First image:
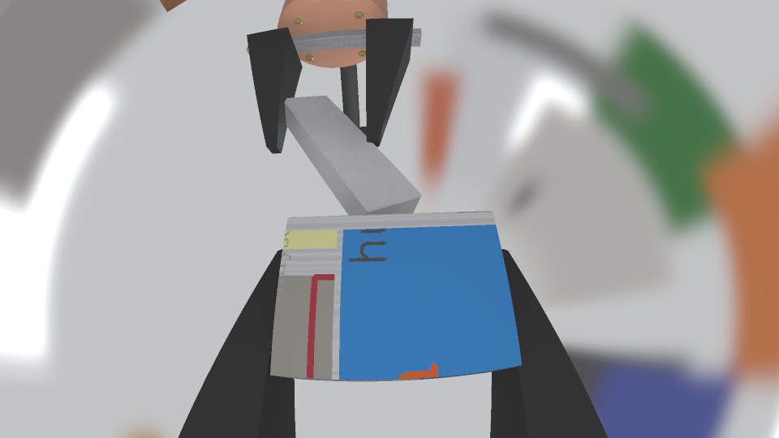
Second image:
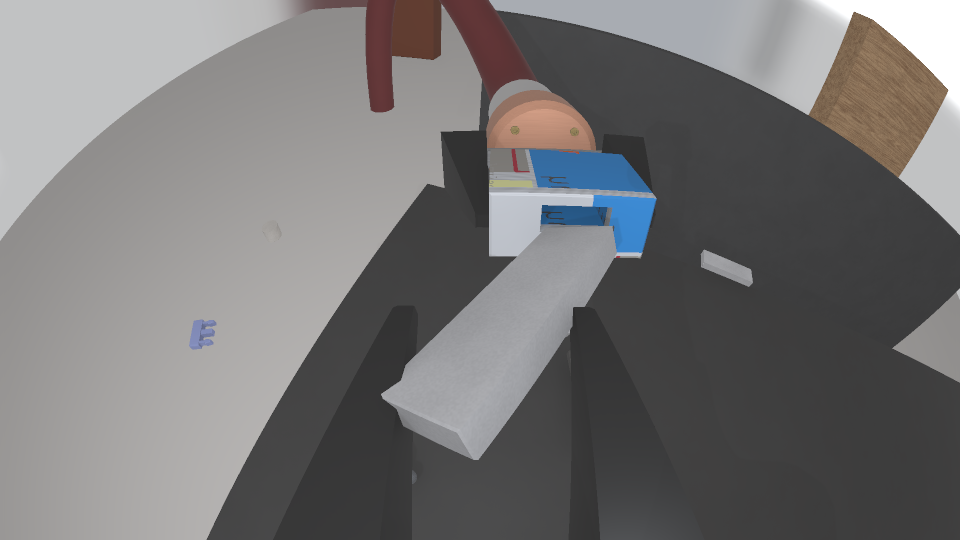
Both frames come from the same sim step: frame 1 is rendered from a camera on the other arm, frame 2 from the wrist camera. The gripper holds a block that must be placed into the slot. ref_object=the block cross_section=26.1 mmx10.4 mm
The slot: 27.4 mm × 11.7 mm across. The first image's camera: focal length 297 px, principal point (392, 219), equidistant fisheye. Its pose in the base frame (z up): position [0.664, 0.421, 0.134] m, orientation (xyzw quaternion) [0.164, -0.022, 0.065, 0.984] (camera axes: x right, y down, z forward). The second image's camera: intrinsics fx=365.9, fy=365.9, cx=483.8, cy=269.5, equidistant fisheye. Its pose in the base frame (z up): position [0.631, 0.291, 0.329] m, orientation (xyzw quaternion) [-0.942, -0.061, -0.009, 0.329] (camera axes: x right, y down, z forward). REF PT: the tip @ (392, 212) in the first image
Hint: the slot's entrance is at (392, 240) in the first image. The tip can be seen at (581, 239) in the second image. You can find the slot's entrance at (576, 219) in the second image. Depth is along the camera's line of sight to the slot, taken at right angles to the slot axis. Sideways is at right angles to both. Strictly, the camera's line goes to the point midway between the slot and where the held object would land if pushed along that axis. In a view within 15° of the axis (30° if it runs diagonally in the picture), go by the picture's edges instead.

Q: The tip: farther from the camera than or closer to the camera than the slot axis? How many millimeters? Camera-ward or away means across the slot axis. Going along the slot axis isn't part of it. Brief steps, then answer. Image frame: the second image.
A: The second image: tip at (581, 239), slot at (576, 219)
The first image: tip at (392, 212), slot at (392, 240)
Let g be the gap along the axis, d the offset away from the second image's camera, and s the offset to the right in the second image
s ≈ -0.6 mm
In the second image it looks 7.3 mm out along the axis: 0.54 g + 0.84 d = 7.3
In the first image it looks 10.2 mm out along the axis: 0.88 g + 0.42 d - 0.2 s = 10.2
Solving: g = 10.5 mm, d = 1.9 mm
So: 1.9 mm farther
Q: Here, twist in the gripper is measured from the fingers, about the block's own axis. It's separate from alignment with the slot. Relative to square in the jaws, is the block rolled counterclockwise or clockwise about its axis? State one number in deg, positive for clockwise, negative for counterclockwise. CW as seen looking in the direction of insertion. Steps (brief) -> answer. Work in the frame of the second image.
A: Across its tip, its midline runs from (578, 227) to (583, 250)
Square in the fingers, that would run from (583, 228) to (579, 249)
So it's rolled about 21° counterclockwise
So: -21
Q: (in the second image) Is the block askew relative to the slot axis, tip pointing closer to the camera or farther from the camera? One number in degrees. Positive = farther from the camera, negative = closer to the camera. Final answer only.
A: 15
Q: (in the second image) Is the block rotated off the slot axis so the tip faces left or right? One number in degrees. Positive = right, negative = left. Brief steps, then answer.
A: Tip at (581, 239)
50 mm back along its center line: (511, 324)
If it were straight, that would be at (614, 346)
The difference has a component of 91.9 px left
At about 3.8 px/mm, that's 91.9 / 3.8 = 24.2 mm
Its tail end leans asin(24.2 / 50) = 29° that way, so its tip points right
So: 29
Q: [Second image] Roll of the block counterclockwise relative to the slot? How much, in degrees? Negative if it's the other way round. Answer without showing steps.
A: 21
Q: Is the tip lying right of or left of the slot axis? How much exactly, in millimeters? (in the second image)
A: 0.6 mm left
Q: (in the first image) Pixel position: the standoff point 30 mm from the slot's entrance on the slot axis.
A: (390, 176)
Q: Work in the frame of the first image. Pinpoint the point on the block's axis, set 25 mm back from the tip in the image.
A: (358, 171)
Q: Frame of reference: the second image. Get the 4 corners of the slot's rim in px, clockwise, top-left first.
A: (542, 205), (612, 207), (607, 233), (539, 231)
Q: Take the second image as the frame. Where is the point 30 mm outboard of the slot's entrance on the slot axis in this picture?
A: (592, 268)
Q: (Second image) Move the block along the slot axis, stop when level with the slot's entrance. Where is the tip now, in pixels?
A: (576, 224)
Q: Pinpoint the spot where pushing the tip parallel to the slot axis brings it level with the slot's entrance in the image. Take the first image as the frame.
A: (393, 237)
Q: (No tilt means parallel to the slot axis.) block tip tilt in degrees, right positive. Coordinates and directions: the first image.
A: 32
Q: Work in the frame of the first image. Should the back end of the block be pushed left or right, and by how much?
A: Right, 32°
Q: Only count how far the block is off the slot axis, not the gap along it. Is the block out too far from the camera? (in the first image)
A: No
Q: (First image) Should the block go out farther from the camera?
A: Yes
